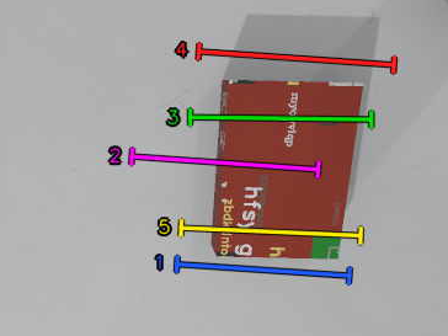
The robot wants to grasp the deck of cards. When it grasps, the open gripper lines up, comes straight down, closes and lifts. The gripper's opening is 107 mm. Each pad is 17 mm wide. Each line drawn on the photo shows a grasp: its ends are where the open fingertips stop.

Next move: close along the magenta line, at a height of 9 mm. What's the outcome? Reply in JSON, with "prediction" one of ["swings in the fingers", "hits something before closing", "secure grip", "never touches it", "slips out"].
{"prediction": "hits something before closing"}
